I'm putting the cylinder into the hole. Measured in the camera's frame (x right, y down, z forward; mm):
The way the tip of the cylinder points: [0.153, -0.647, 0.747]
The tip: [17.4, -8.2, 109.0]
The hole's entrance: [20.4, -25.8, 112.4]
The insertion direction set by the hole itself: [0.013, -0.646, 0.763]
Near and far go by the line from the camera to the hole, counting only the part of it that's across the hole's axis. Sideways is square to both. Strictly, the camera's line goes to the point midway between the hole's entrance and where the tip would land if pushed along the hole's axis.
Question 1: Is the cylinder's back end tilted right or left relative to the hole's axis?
Left
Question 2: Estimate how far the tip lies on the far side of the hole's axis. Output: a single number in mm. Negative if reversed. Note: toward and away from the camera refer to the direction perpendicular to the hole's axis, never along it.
9.9
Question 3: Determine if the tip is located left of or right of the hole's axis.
Left
